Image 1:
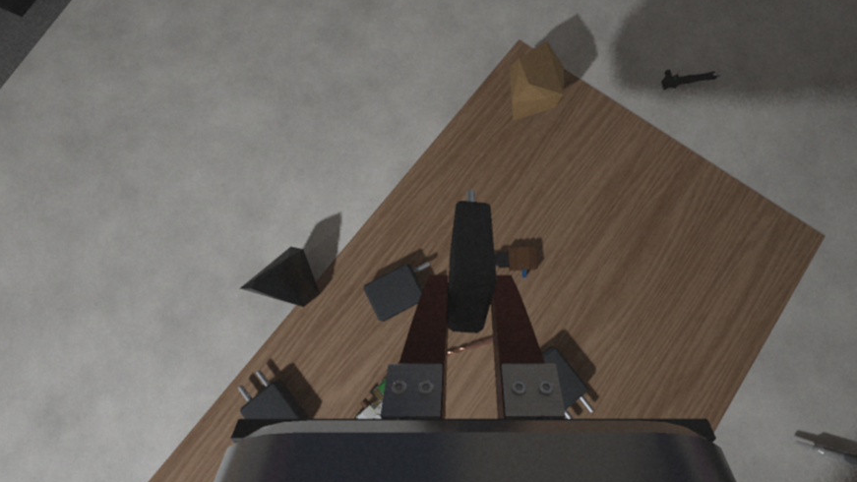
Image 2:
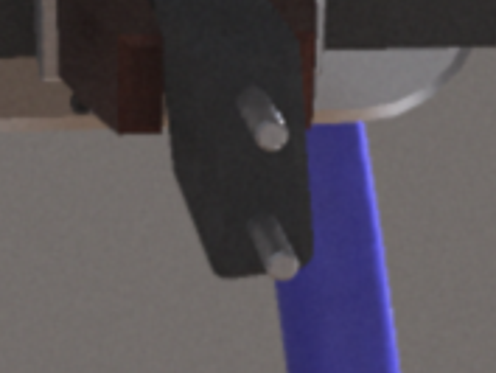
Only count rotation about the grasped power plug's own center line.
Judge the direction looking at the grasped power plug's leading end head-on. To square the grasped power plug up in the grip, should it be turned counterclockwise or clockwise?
Clockwise
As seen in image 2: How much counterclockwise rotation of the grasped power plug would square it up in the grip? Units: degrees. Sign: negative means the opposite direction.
-6.4
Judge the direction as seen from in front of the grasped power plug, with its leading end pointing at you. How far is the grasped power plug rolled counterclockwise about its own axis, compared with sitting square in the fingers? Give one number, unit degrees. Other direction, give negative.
6.4
